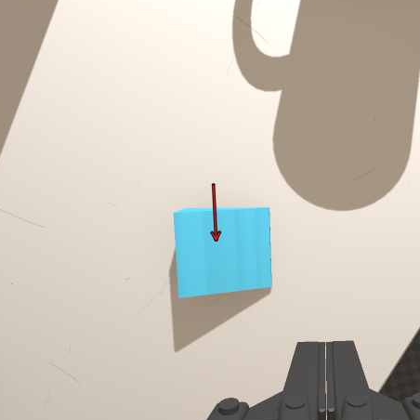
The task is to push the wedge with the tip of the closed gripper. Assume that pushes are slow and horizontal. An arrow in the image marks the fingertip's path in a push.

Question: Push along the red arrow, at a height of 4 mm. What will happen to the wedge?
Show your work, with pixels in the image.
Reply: The push goes from [213, 184] to [216, 239].
In the image, it goes mostly down.
The center of mass is at [215, 250].
The push's line passes through the center of mass.
Pushing down, through the center of mass, slides it with almost no turn.
Answer: It slides along with almost no turn.
